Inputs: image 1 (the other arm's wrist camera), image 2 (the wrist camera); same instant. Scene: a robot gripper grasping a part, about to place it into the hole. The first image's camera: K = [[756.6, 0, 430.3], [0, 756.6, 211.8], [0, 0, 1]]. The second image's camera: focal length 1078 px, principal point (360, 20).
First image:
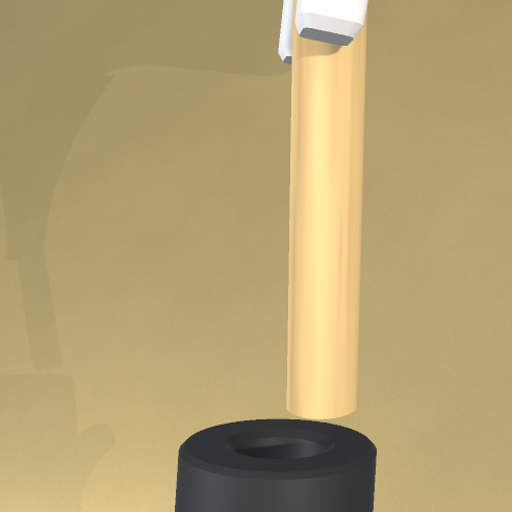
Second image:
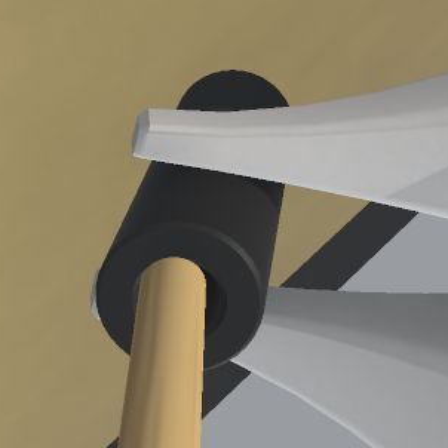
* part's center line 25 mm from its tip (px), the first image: (328, 77)
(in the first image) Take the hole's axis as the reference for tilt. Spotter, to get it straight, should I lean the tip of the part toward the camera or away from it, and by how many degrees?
Toward the camera, 7°
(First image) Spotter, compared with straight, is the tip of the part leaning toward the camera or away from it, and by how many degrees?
Away from the camera, 7°
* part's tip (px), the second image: (173, 285)
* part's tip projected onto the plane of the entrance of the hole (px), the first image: (320, 441)
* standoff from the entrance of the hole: 3 mm
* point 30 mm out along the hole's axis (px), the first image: (304, 49)
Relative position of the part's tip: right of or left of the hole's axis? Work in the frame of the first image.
right
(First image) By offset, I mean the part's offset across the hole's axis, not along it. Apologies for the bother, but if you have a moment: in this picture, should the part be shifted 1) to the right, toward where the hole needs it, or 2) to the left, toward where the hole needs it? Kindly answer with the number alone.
2
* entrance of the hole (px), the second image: (179, 301)
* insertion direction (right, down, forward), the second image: [0.00, -0.27, 0.96]
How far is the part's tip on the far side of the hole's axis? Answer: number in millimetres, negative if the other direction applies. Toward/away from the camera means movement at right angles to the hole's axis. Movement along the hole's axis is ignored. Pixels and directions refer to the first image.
0
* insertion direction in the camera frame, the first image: [-0.06, 1.00, -0.02]
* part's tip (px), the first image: (322, 405)
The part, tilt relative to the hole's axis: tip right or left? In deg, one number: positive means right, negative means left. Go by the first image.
+2
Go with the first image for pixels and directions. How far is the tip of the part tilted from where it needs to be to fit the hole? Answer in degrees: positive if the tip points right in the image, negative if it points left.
+2°
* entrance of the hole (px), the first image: (280, 442)
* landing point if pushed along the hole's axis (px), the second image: (178, 269)
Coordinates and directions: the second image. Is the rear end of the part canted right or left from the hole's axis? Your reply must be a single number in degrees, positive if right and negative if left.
+7
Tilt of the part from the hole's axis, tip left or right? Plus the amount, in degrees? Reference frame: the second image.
left, 7°
